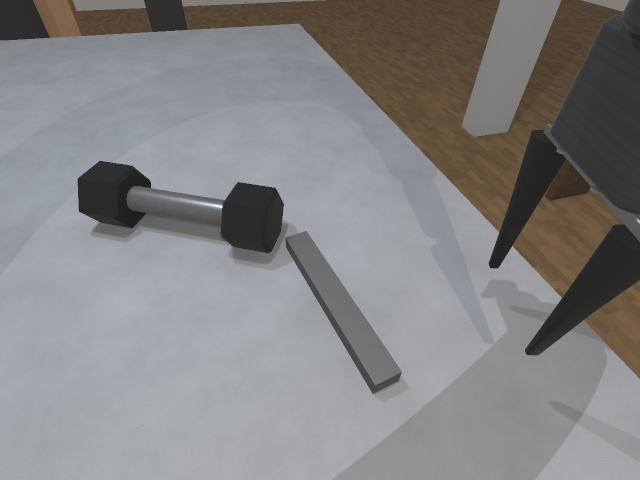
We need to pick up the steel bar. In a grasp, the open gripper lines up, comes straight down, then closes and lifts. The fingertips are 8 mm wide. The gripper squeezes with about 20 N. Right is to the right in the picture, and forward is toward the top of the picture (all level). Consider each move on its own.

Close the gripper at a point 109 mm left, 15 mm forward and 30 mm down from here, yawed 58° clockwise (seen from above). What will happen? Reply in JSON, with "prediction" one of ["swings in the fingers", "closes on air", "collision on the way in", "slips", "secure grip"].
{"prediction": "secure grip"}

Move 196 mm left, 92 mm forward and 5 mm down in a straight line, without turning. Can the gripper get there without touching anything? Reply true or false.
false

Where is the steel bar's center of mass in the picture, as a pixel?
(334, 299)
